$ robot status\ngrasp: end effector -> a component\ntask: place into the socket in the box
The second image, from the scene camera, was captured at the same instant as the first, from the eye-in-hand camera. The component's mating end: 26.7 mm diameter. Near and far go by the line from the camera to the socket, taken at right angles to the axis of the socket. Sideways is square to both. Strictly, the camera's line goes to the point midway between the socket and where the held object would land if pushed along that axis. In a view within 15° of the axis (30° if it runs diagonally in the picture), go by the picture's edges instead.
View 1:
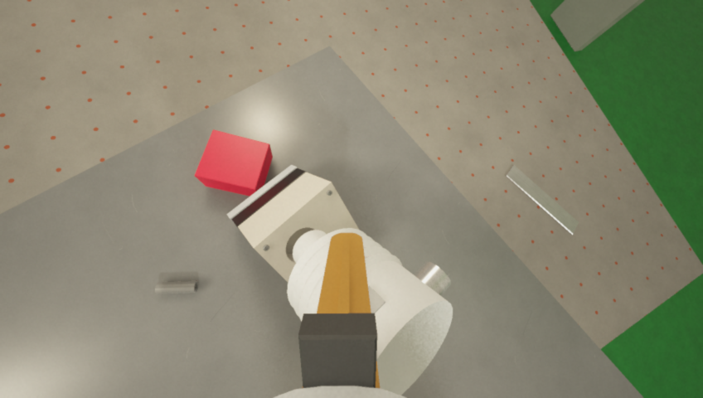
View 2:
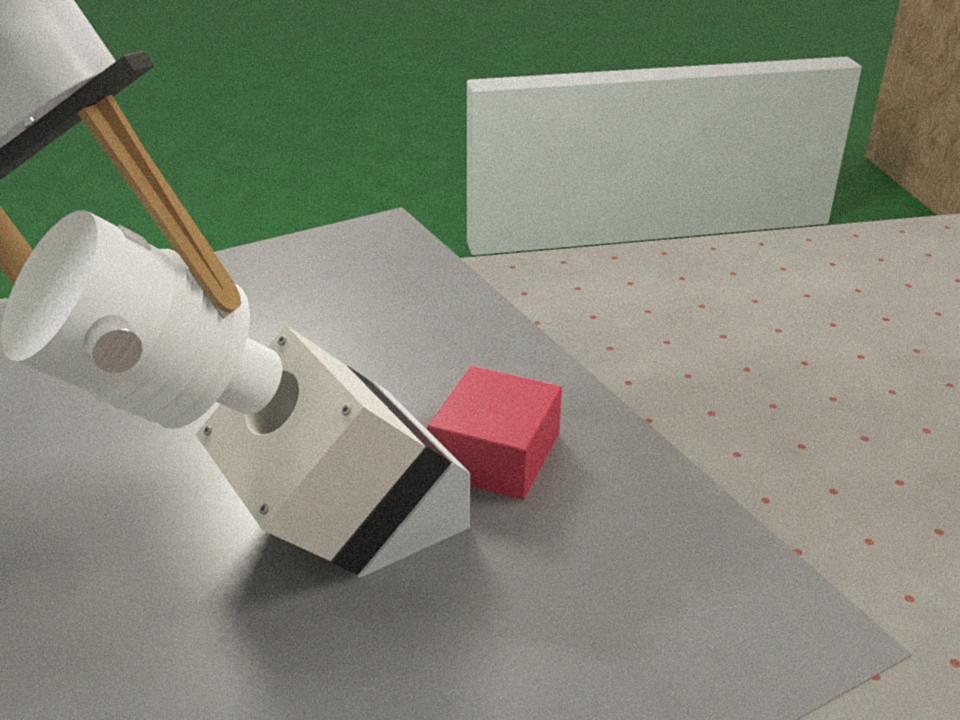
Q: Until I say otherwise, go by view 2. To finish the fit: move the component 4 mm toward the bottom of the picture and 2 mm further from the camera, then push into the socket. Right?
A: Not yet. Tilt the component's rear end 5° toward the top of the picture and 5° nearer to the camera, pivoting on its tip. Then make that move, and slide it straight in.
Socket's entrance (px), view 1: (304, 245)
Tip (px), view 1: (310, 247)
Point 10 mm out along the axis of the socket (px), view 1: (310, 251)
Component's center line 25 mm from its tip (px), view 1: (330, 268)
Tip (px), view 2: (259, 382)
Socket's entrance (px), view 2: (271, 402)
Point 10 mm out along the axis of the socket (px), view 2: (254, 391)
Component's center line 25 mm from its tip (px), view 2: (206, 358)
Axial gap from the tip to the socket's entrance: 12 mm
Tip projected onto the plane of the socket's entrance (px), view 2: (280, 395)
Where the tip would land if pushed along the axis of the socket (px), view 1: (302, 240)

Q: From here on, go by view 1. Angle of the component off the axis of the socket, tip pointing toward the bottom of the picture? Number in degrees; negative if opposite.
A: -4

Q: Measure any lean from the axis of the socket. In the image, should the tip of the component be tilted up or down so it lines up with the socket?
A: down
